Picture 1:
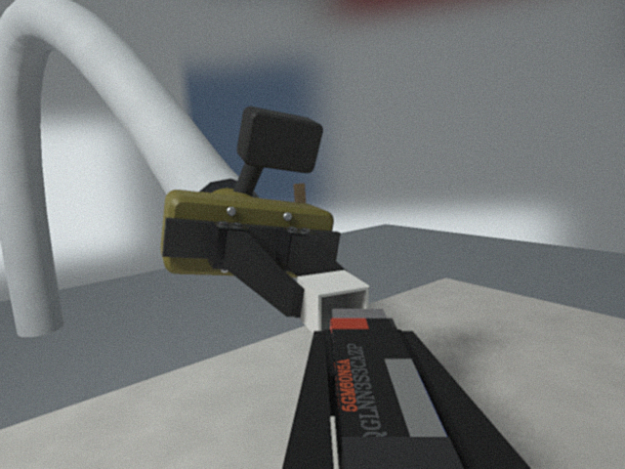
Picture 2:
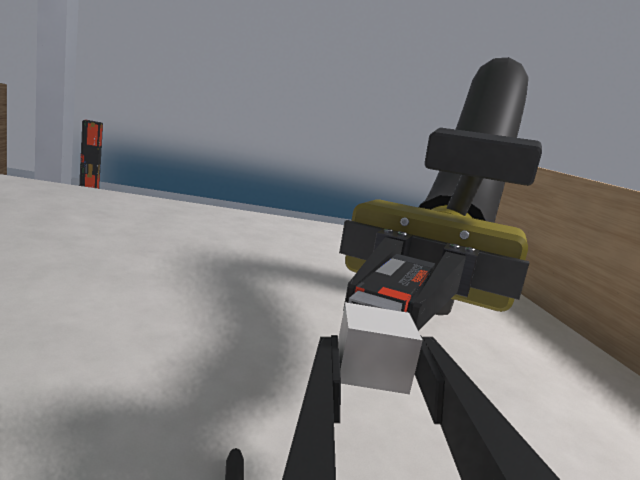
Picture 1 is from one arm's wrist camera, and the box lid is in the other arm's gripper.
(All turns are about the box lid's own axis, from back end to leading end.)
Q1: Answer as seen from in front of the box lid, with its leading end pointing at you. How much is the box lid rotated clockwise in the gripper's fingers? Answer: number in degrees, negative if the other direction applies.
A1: -10
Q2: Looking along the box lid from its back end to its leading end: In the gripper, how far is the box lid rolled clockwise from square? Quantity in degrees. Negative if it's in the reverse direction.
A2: 10
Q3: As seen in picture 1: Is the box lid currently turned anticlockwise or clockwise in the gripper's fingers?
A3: Anticlockwise
